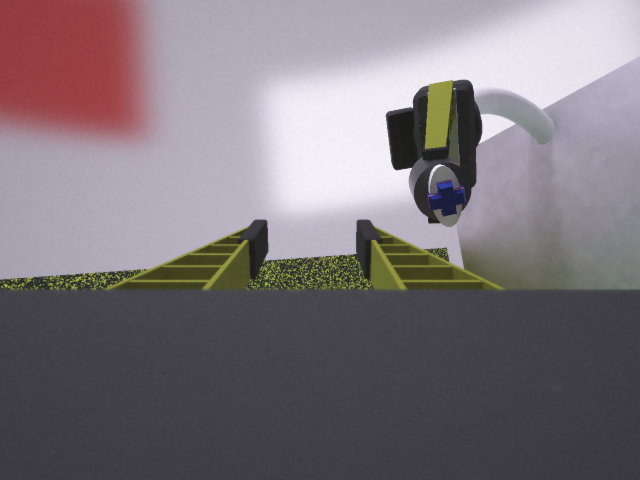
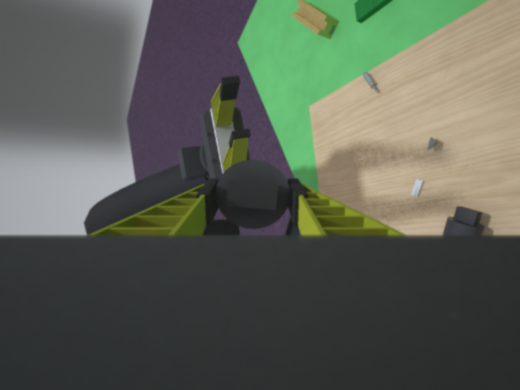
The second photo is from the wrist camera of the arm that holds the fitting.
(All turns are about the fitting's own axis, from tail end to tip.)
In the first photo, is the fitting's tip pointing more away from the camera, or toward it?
toward
